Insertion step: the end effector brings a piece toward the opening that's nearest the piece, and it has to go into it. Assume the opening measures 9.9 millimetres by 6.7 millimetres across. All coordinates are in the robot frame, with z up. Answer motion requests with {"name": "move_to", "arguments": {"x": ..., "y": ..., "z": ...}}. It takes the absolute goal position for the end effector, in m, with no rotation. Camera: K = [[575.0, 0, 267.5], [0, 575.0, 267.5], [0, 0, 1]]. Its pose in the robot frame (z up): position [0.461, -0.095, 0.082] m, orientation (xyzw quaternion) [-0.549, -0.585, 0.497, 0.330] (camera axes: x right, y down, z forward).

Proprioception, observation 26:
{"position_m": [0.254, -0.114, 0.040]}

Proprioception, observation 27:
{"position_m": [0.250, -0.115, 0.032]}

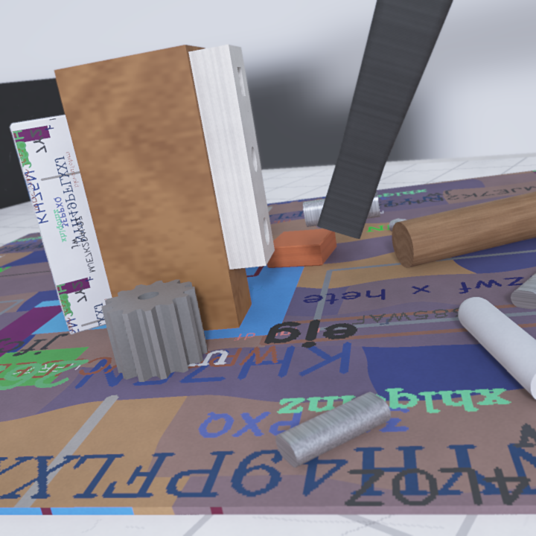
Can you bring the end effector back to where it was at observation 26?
{"name": "move_to", "arguments": {"x": 0.254, "y": -0.114, "z": 0.040}}
